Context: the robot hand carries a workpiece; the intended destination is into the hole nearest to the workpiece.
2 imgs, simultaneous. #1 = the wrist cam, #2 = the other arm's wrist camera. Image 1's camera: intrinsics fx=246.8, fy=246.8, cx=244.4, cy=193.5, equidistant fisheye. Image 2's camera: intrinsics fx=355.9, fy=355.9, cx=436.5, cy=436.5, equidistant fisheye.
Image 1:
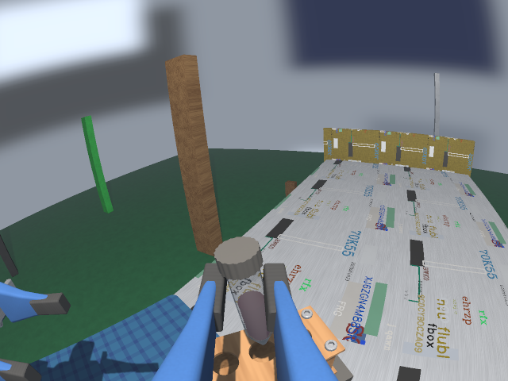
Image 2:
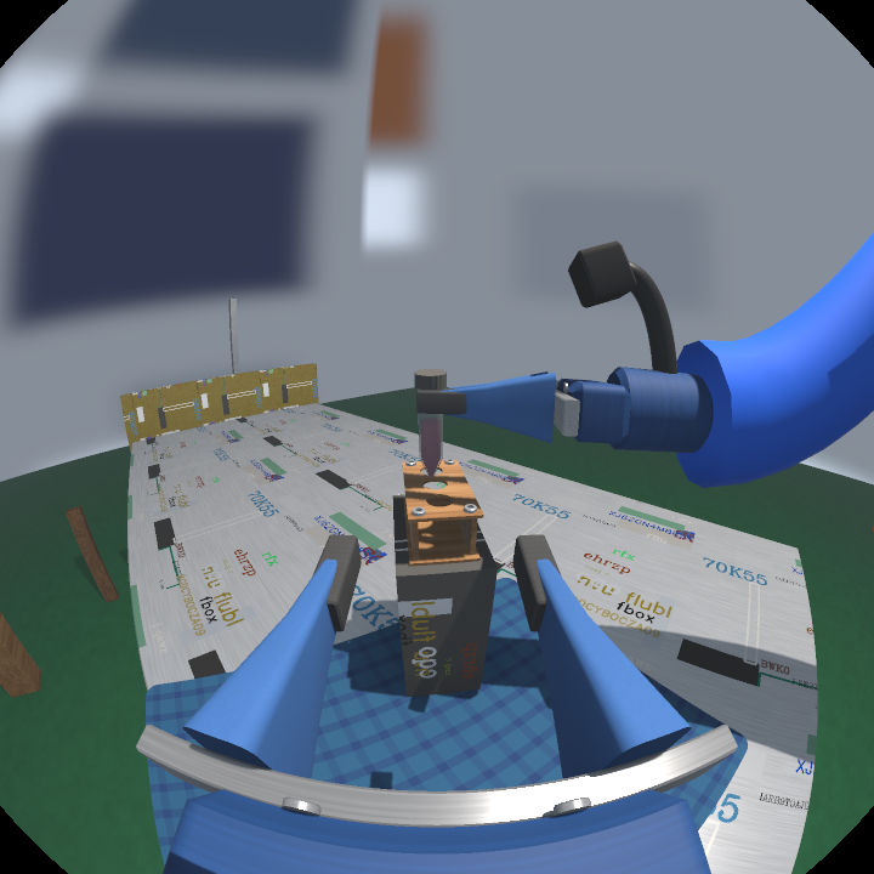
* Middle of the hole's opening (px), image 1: (262, 350)
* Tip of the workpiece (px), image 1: (263, 342)
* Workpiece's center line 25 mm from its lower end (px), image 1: (254, 312)
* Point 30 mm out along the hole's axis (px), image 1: (259, 314)
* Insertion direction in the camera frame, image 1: [0.10, 0.93, 0.36]
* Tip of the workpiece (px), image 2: (431, 475)
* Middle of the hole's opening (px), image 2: (435, 484)
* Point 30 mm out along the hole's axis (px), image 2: (435, 433)
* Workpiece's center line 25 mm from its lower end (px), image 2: (430, 435)
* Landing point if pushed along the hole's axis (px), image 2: (431, 483)
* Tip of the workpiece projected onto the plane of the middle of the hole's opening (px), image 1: (263, 347)
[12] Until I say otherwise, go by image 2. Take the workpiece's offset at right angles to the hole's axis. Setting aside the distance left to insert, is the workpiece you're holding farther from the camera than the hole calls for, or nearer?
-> Farther
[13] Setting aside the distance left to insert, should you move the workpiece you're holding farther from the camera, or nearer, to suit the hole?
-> Nearer
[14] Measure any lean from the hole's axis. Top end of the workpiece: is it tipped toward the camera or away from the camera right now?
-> toward
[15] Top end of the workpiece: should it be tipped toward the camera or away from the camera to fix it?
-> away
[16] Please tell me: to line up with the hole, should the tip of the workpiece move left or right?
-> Right
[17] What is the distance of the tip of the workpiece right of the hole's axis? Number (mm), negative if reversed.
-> -2.2
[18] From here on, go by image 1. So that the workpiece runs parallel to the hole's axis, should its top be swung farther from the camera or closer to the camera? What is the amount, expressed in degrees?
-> 0.8° farther
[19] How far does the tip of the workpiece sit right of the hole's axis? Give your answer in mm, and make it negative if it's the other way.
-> 0.7
